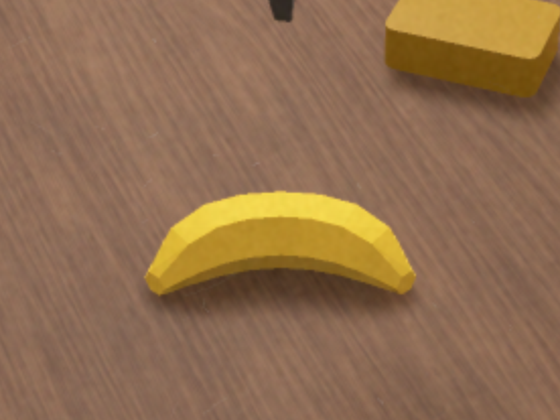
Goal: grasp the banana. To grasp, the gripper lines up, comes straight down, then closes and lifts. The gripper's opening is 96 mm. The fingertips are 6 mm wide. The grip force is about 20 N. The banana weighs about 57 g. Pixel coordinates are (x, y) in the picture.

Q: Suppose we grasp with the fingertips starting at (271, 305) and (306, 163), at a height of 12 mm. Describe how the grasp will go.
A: It's held firmly, and lifts cleanly.
